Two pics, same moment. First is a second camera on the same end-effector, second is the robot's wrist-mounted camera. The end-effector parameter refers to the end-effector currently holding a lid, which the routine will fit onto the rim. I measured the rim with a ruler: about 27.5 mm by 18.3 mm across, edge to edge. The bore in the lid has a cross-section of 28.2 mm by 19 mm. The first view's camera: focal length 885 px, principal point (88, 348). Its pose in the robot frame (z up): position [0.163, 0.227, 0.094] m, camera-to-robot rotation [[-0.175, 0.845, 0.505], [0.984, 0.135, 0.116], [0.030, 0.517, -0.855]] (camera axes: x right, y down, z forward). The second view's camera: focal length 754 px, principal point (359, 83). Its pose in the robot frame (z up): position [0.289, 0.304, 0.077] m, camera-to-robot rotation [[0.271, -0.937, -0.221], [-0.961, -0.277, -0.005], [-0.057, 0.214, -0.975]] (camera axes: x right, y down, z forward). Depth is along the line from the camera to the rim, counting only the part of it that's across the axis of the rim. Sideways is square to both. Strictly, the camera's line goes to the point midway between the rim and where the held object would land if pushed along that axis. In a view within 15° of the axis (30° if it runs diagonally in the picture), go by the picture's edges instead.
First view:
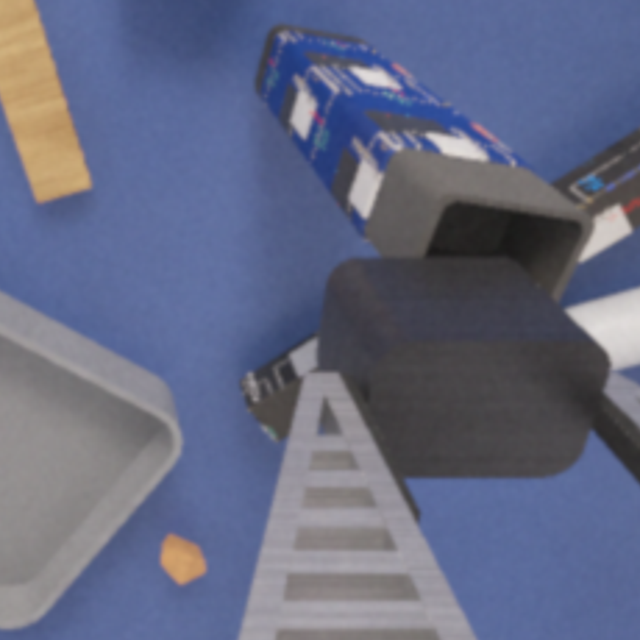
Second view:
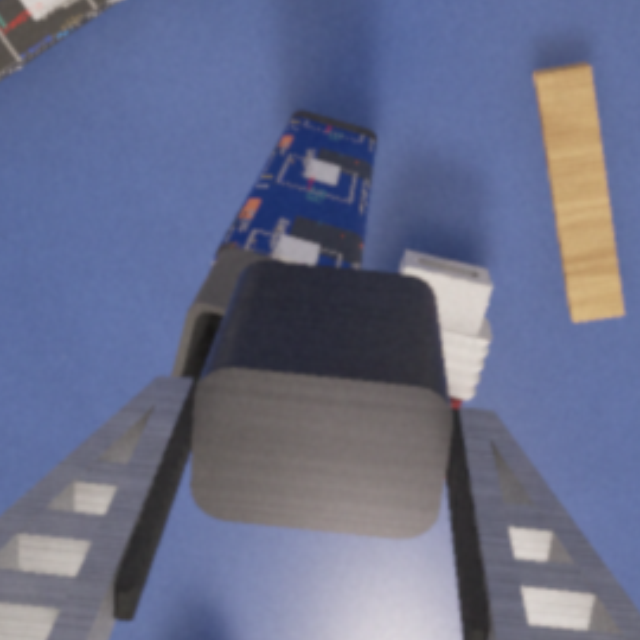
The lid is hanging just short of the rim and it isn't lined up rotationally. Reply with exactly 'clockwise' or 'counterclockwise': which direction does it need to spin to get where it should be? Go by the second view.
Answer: clockwise
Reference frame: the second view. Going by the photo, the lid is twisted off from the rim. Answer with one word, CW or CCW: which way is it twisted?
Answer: CCW
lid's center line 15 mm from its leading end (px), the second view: (326, 389)
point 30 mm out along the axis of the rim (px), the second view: (212, 504)
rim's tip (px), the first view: (497, 256)
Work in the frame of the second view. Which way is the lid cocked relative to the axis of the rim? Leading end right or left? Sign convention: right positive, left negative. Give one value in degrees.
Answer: -2
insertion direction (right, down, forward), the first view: [-0.03, -0.52, 0.86]
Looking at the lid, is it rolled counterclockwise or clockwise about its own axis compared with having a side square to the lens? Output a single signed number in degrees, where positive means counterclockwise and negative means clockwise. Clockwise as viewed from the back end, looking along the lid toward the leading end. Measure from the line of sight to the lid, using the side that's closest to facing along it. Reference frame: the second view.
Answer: 1
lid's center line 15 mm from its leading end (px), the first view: (448, 364)
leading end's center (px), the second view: (333, 329)
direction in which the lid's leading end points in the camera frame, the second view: [0.03, -0.25, 0.97]
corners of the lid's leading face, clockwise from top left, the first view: (329, 255), (529, 255), (496, 377), (311, 377)
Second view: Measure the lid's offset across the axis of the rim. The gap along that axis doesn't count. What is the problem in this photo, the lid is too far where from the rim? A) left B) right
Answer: B
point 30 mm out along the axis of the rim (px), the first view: (593, 351)
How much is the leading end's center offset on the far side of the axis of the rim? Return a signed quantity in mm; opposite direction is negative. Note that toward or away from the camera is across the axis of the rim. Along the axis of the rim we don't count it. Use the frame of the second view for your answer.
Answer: -12
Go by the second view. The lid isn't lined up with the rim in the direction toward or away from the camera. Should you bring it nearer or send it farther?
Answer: Farther
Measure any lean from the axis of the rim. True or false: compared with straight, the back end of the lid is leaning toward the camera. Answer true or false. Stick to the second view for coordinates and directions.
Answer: false
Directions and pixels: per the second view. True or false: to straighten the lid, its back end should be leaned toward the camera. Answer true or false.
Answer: true
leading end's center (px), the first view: (416, 319)
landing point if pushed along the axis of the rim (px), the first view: (411, 312)
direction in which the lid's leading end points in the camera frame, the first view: [0.00, -0.49, 0.87]
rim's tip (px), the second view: (256, 369)
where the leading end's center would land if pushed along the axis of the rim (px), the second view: (334, 322)
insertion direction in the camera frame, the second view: [0.06, -0.21, 0.98]
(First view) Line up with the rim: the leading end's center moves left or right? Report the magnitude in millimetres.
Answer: 16 mm right
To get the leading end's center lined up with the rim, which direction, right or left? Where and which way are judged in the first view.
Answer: right
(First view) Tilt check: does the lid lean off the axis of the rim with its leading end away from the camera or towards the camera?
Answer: away
